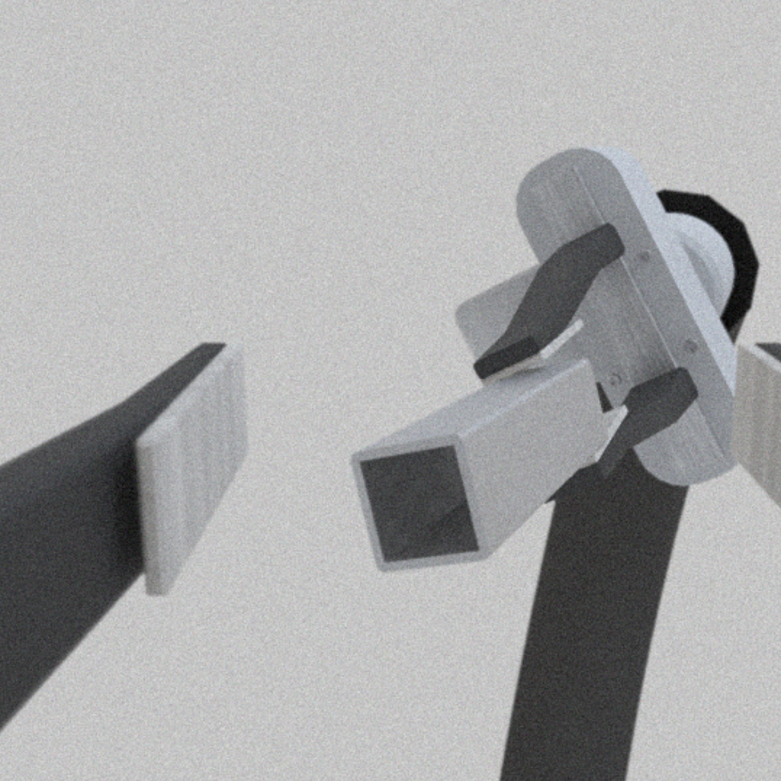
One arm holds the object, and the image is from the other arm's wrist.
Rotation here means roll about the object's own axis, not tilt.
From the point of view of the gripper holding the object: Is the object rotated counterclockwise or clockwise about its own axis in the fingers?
counterclockwise
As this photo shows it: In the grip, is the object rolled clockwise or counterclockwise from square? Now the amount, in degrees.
12.7° clockwise
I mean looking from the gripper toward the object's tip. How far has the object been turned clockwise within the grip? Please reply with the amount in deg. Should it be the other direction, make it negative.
-12.7
